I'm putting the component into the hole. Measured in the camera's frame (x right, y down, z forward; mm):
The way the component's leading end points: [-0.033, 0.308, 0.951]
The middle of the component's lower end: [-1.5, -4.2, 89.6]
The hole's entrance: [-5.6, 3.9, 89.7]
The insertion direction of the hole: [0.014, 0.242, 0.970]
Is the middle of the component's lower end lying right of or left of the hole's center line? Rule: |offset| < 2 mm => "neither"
Right

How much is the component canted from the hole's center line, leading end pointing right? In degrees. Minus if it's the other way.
-3

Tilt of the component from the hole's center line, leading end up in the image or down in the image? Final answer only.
Down

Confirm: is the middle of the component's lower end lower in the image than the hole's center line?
No
